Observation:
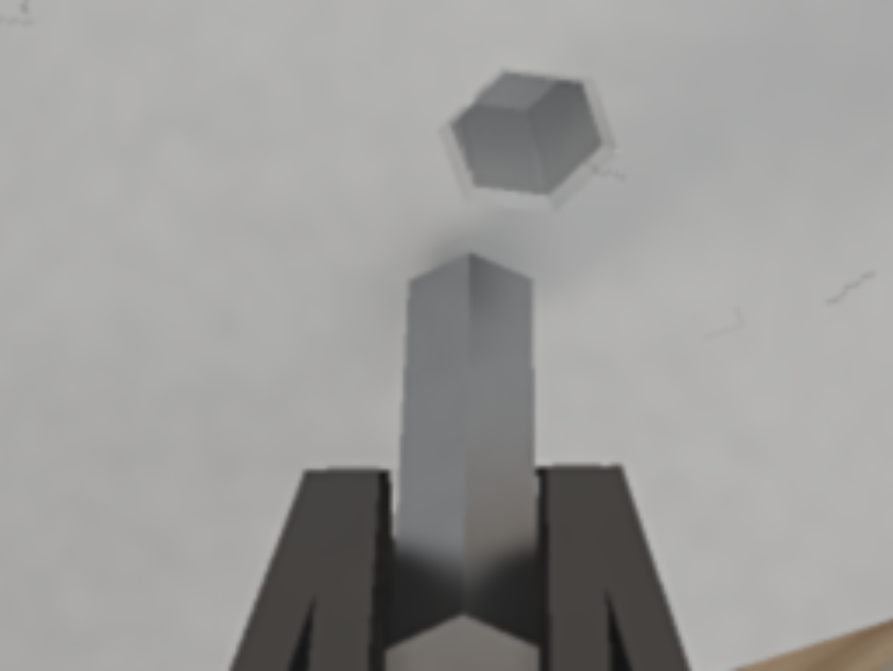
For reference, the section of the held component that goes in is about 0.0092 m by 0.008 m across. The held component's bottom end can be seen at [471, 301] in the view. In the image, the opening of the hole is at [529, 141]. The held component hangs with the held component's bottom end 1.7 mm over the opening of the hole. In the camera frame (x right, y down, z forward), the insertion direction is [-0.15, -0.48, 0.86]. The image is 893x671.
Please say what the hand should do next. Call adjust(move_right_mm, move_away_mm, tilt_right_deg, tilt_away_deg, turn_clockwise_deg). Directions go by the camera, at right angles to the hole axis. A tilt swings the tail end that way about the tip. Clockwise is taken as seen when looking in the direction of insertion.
adjust(5.8, -10.0, 8, -3, -15)

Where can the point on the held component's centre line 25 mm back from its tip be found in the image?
[466, 601]

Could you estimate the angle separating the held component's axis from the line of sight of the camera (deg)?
42 degrees

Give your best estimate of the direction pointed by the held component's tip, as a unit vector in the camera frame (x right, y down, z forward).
[-0.01, -0.55, 0.83]

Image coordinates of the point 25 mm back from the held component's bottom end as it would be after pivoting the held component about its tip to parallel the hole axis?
[524, 574]

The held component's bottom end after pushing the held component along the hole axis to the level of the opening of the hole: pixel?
[468, 285]
